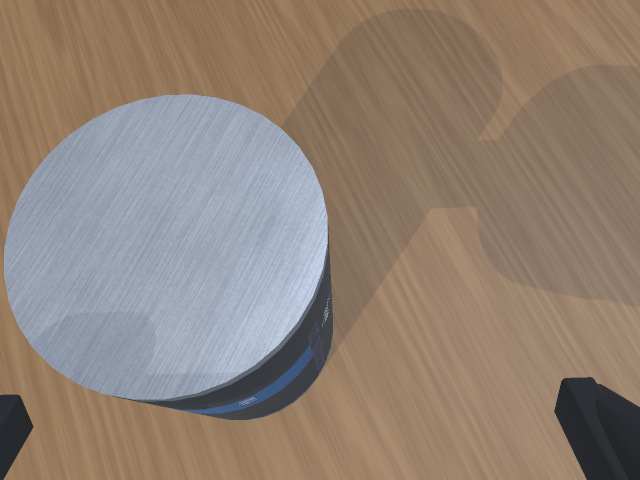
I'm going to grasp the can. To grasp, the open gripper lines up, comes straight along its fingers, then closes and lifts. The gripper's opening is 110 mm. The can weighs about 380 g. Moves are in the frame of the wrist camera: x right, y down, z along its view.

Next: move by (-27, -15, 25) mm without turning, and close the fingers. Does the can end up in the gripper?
Yes.

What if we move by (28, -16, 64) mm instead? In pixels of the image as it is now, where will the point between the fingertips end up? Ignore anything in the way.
(387, 293)

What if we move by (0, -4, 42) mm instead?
(297, 343)

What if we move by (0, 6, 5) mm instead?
(290, 425)

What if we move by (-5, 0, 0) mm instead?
(265, 402)

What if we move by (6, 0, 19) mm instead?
(320, 379)

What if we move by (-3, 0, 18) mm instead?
(279, 379)

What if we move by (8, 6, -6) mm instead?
(327, 444)

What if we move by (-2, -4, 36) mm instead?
(289, 347)
